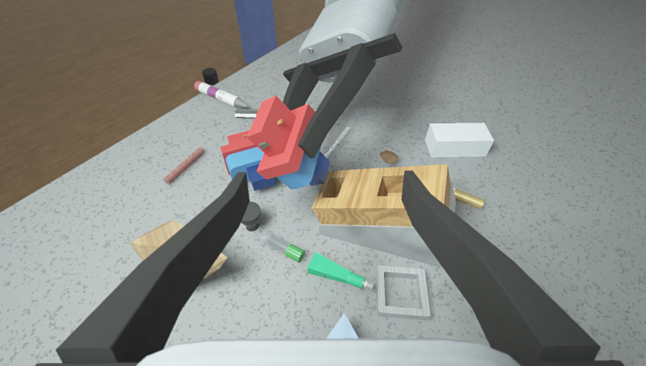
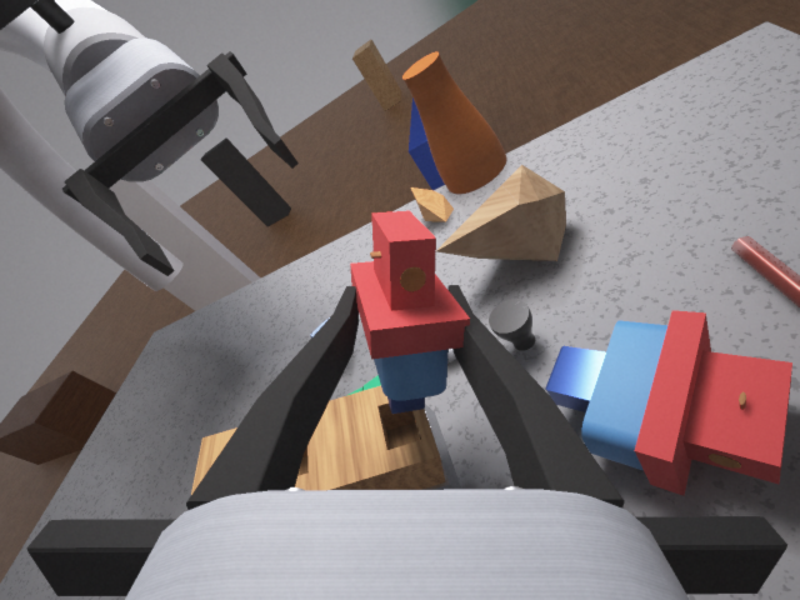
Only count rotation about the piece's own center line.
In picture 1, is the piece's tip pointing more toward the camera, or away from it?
Away
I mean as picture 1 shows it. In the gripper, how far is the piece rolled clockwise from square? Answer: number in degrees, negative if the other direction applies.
-12
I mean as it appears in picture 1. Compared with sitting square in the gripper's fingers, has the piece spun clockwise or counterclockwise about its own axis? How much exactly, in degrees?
12° counterclockwise
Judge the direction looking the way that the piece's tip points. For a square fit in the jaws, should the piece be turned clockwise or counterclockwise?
Clockwise
